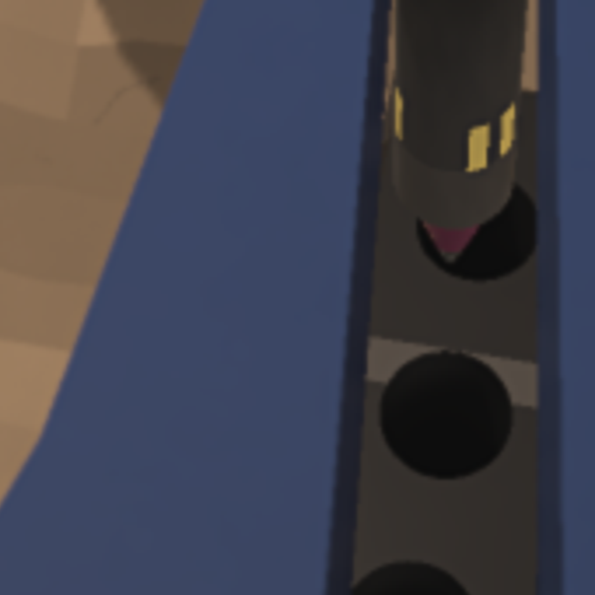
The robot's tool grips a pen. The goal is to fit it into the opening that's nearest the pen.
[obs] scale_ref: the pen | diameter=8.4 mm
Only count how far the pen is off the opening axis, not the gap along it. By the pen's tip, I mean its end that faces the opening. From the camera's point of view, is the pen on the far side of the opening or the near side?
The near side
